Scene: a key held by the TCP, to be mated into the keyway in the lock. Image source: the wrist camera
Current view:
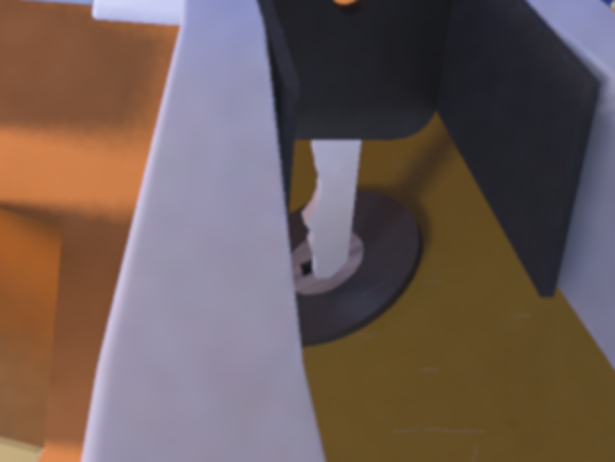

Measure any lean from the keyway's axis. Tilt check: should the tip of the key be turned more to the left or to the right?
right
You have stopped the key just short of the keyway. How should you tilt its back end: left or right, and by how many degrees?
Left, 29.4°
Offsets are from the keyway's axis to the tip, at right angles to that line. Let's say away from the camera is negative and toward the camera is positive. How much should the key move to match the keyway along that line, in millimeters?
-4.8 mm
